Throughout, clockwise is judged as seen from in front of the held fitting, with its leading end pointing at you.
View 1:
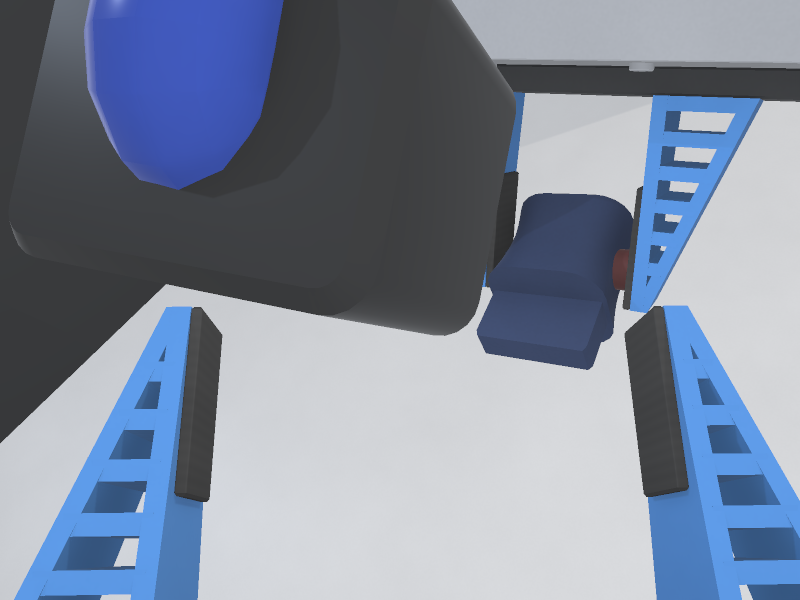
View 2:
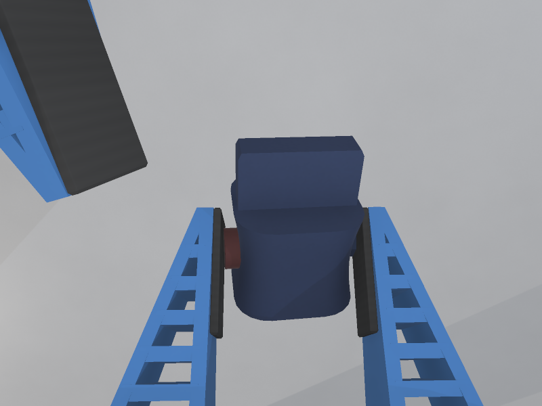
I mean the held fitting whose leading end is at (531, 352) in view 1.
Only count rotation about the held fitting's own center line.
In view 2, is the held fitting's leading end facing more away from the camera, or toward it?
Toward

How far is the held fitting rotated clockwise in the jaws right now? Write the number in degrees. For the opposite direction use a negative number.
-7

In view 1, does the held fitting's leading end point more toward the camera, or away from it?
Toward
